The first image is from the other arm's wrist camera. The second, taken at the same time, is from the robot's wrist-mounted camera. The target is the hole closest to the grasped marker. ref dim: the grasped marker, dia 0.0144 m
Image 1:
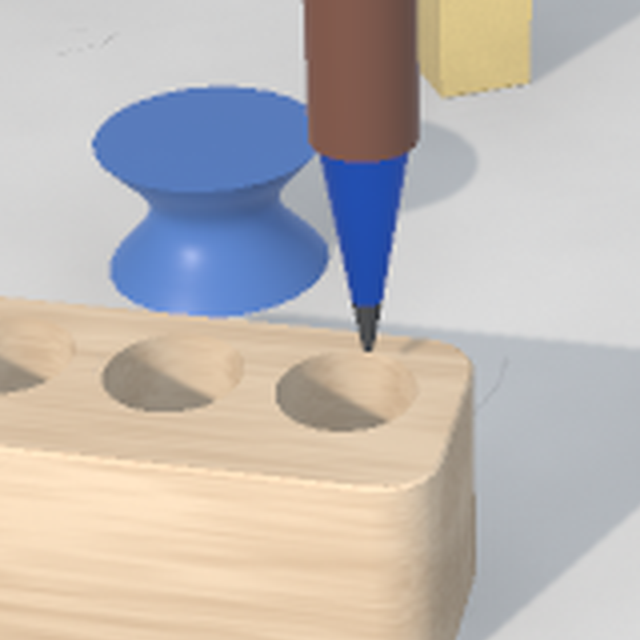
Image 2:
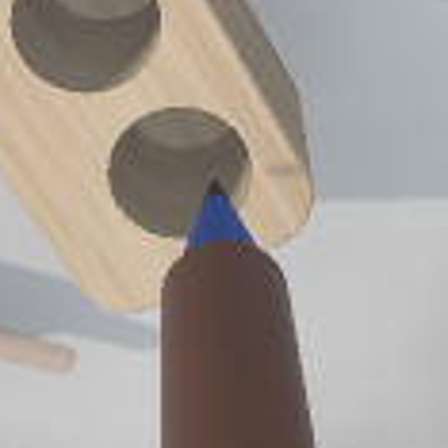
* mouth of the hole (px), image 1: (346, 390)
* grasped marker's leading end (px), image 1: (368, 349)
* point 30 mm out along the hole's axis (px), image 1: (337, 197)
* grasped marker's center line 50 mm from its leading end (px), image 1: (360, 6)
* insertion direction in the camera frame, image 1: [-0.01, 0.86, 0.51]
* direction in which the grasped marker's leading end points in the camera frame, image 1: [-0.02, 0.87, 0.49]
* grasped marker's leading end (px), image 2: (214, 185)
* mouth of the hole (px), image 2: (180, 174)
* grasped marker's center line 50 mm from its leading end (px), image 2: (232, 380)
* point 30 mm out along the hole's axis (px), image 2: (175, 275)
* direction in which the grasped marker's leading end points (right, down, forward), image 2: [-0.05, -0.57, 0.82]
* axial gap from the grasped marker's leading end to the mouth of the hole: 4 mm
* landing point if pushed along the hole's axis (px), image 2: (214, 173)
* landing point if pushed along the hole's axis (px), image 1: (369, 375)

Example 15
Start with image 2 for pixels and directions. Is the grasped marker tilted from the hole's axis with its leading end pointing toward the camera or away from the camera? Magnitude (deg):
away, 1°

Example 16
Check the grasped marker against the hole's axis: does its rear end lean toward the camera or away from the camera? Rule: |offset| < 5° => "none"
none

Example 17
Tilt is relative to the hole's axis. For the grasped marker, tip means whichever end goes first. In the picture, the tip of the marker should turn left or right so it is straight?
right

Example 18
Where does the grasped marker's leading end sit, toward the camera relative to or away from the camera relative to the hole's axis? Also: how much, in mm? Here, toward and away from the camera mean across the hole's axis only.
0 mm

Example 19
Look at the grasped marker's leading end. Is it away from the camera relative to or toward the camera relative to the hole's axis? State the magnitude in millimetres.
0 mm
